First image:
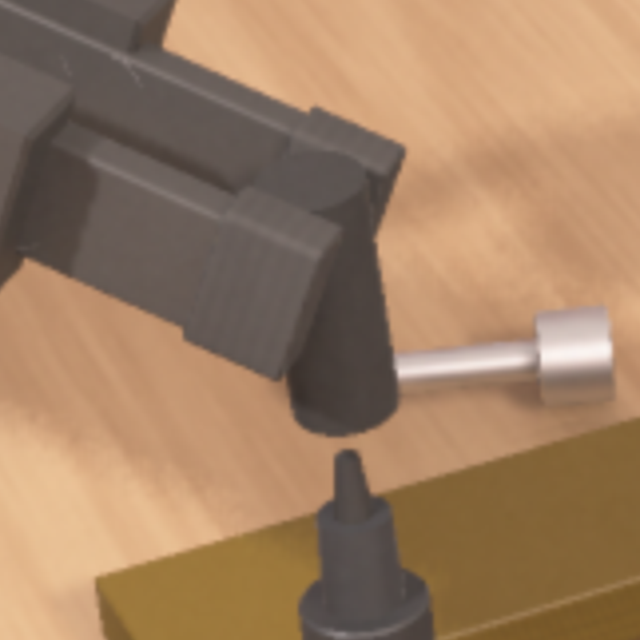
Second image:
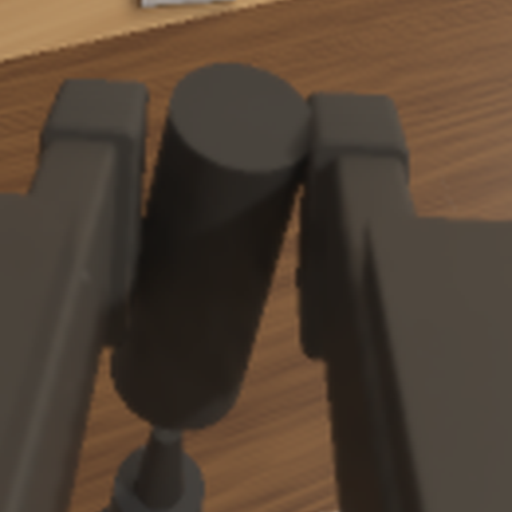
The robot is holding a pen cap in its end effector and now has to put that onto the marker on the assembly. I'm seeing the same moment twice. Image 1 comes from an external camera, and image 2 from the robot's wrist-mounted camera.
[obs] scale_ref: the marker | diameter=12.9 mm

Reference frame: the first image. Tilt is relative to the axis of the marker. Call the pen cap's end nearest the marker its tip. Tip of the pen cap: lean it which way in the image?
Left
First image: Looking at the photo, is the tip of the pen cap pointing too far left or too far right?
It's pointing too far right.
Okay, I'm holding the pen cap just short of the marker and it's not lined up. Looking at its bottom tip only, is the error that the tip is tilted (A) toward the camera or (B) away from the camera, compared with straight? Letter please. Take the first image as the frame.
B
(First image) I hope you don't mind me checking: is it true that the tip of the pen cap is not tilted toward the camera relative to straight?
Yes
